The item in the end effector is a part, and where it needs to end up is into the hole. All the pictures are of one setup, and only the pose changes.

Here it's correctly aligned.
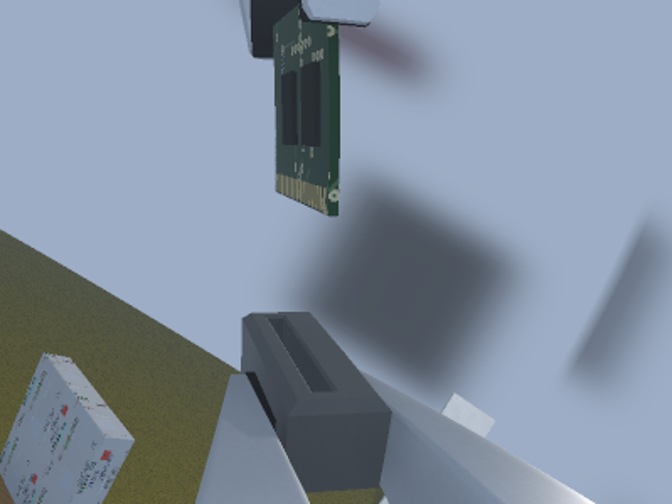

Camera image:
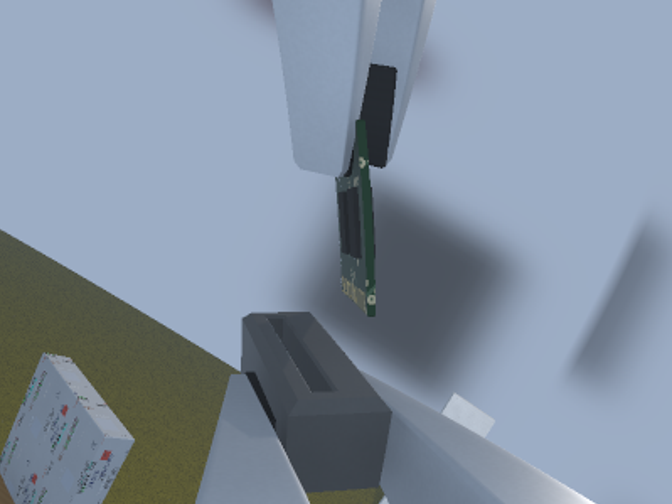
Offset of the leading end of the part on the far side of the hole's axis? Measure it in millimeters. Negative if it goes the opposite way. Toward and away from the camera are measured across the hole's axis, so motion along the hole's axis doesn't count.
+16

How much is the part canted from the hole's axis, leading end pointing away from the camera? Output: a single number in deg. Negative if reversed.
-7
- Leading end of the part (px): [356, 302]

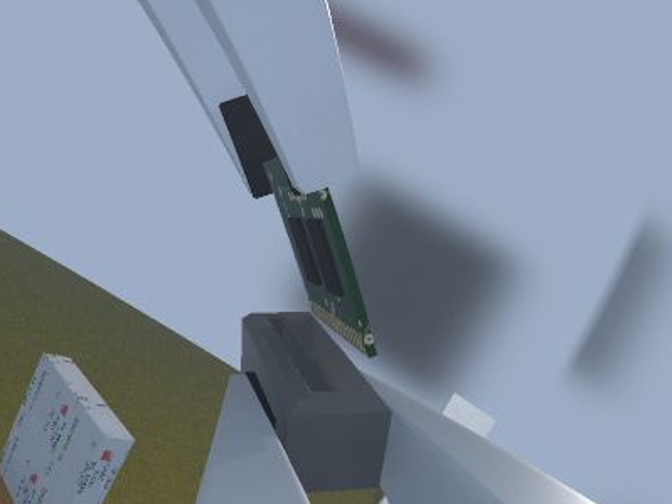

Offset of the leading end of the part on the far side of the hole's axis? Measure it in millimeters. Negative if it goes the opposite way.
+3

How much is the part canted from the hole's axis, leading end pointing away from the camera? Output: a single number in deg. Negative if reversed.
-1
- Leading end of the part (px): [340, 332]

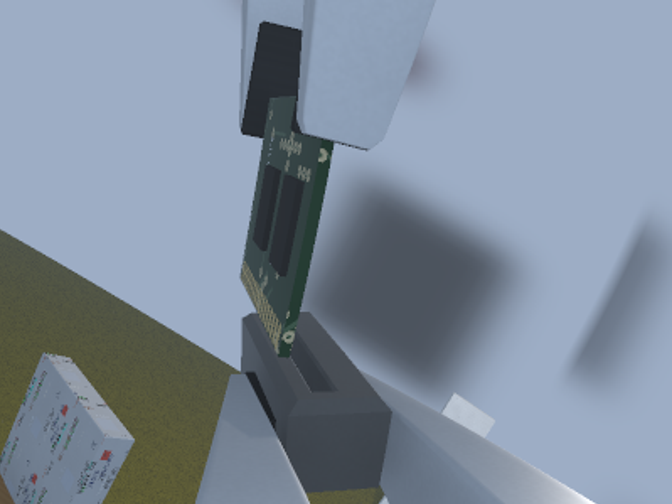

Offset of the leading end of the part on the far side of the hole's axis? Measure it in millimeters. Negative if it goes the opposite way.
-12

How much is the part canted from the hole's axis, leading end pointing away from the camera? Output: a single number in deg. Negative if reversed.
+1
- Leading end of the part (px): [260, 311]

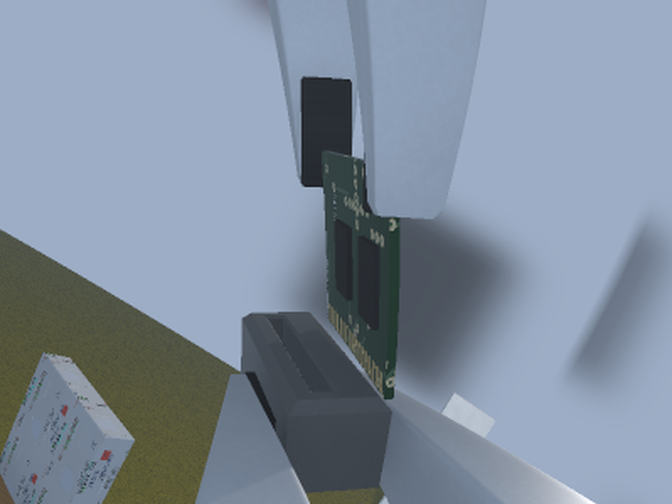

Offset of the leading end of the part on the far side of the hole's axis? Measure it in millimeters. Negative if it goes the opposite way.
-2

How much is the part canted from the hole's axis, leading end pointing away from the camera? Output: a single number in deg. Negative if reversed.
+3
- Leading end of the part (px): [356, 352]
